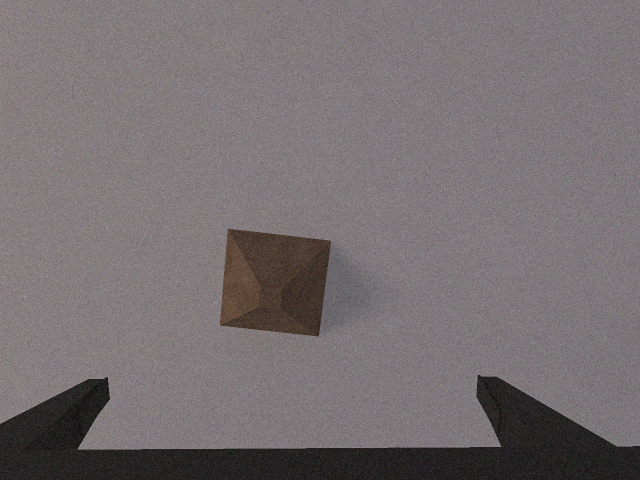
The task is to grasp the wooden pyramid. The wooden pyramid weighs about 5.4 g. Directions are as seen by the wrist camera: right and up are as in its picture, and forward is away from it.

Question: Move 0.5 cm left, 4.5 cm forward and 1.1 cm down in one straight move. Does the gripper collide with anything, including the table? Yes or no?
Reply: No

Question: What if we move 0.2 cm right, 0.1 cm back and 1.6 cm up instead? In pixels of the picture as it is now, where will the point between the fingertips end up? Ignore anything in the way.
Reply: (303, 319)

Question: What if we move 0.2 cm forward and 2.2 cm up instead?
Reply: (293, 291)
